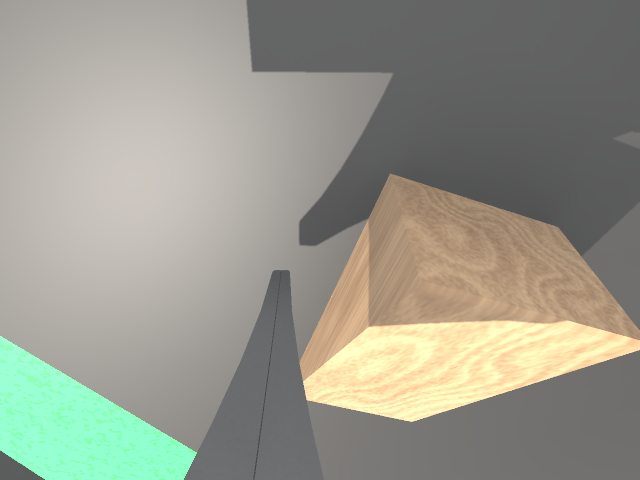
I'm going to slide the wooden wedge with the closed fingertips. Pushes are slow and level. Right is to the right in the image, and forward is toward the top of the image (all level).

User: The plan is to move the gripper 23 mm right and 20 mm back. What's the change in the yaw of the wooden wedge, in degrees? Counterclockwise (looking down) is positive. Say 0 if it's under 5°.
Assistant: 15
